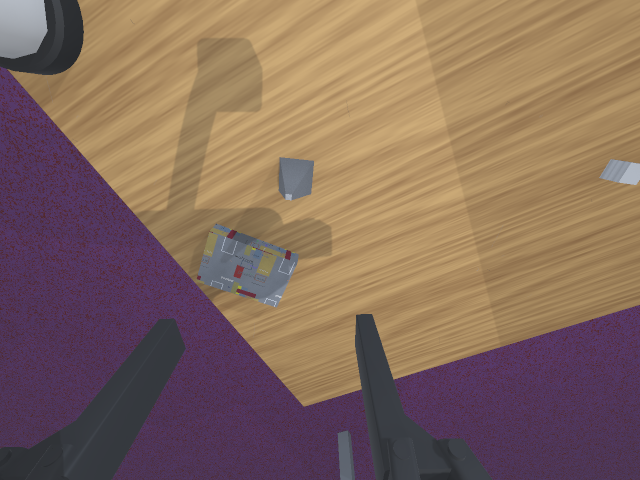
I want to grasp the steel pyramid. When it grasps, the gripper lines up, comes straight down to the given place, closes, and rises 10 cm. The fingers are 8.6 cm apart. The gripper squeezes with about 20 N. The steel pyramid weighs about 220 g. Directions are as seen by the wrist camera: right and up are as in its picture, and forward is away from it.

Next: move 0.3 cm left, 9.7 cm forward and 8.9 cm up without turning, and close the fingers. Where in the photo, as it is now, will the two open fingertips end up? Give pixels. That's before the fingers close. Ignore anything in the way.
[238, 191] and [336, 188]

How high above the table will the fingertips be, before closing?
3.2 cm

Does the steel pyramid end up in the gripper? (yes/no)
yes

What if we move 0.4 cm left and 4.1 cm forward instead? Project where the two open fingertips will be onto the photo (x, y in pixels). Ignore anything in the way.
[209, 311] and [341, 307]

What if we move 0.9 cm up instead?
[181, 316] and [356, 312]
